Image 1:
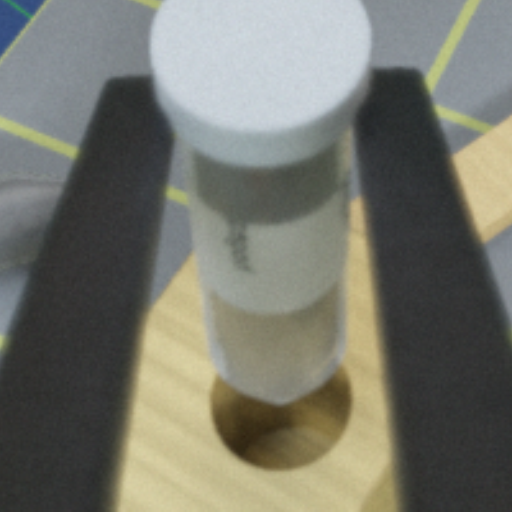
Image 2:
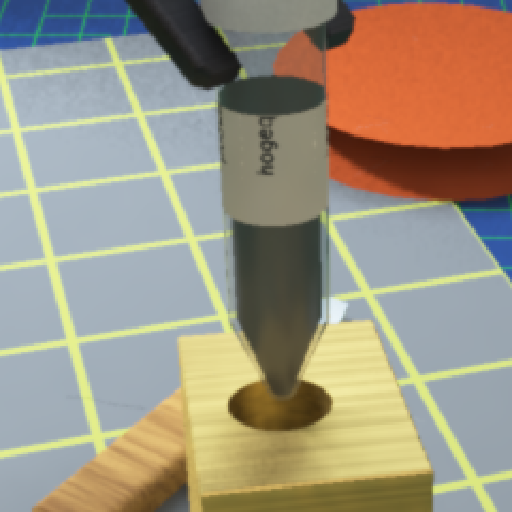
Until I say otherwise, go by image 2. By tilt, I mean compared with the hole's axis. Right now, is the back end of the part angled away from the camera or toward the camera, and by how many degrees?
Toward the camera, 3 degrees
